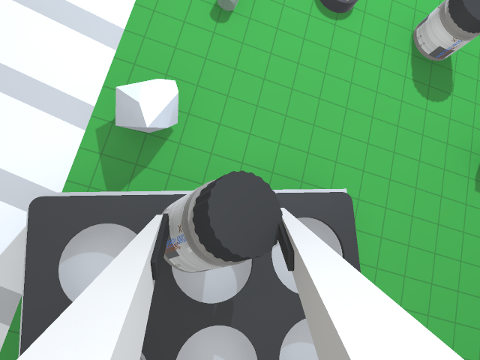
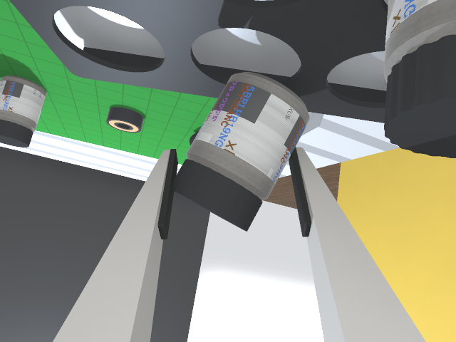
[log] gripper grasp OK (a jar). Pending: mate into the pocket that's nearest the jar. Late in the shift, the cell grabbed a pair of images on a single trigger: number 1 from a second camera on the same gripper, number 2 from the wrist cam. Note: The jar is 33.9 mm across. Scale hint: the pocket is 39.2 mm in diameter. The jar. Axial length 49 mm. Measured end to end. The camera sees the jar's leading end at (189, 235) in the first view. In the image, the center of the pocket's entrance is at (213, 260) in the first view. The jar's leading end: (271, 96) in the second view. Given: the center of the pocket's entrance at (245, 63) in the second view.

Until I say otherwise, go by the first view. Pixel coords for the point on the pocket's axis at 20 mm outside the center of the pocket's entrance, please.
(220, 260)

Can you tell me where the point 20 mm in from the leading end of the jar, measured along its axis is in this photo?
(209, 227)

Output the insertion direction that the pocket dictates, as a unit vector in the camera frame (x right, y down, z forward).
[-0.22, 0.21, 0.95]

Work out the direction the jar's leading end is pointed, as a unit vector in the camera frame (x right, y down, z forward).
[-0.53, 0.28, 0.80]

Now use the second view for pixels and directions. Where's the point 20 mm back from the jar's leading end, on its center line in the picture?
(246, 141)

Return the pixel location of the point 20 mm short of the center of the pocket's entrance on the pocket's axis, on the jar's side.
(236, 115)

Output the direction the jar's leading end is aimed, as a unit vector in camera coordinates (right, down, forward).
[0.48, -0.87, 0.13]

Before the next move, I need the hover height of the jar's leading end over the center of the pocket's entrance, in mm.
5.3

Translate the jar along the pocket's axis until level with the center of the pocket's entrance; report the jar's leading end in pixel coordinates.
(273, 83)

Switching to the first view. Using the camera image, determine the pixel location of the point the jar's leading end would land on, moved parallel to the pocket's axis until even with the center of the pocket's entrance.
(188, 236)

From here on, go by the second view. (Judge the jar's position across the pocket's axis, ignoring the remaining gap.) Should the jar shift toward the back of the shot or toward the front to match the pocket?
Toward the front

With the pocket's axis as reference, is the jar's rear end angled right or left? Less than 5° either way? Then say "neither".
left

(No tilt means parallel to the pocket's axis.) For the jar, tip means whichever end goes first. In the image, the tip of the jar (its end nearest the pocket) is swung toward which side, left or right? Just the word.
right

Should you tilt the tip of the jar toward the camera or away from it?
away

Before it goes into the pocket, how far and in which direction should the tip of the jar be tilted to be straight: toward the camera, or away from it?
5° away from the camera

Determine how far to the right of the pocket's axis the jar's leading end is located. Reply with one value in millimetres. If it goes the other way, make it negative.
11.3

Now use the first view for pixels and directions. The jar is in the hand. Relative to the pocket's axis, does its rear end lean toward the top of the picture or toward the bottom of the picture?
up

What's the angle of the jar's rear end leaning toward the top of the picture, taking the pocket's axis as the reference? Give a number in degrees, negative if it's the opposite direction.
6

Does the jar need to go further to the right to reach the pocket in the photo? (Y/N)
Y

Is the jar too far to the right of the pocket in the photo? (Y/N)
N
